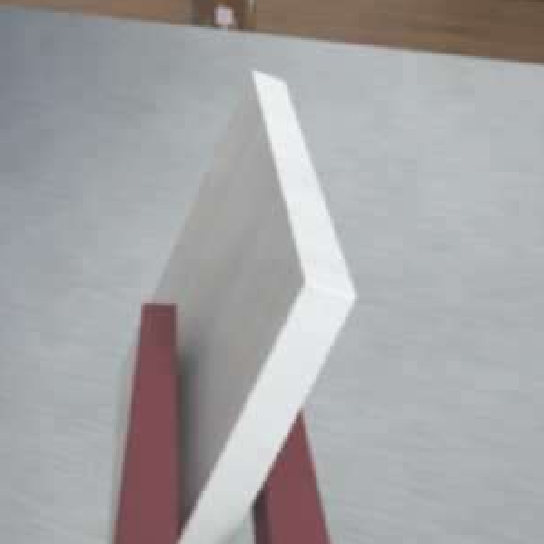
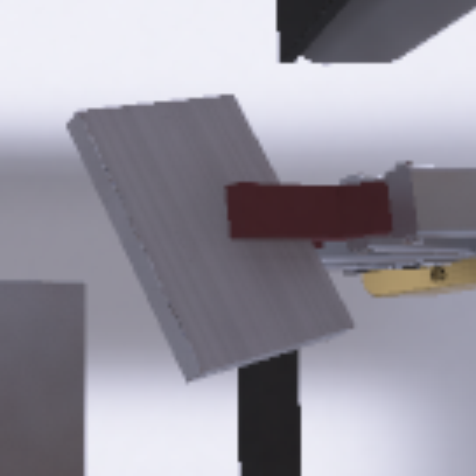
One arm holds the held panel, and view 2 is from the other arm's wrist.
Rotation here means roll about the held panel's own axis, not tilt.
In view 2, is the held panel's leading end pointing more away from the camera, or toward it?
Toward
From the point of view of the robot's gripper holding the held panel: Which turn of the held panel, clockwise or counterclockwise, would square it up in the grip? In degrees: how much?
18.5 degrees counterclockwise
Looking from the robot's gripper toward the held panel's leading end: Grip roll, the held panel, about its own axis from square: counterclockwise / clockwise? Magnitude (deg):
18.5 degrees clockwise
